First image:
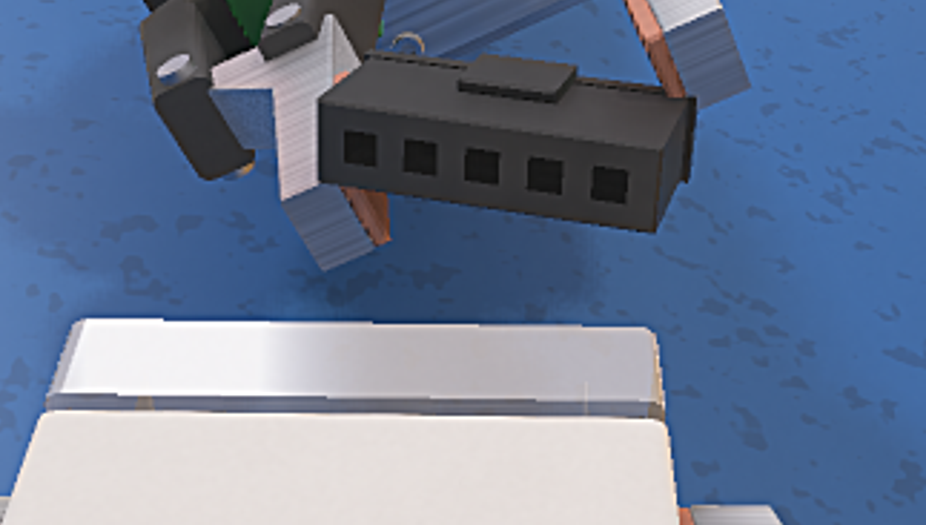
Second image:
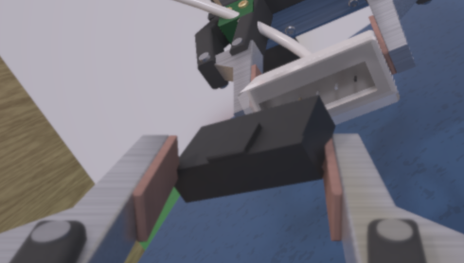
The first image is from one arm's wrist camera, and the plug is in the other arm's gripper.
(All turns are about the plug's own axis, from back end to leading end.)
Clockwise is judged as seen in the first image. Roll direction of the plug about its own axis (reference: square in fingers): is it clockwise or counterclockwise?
clockwise
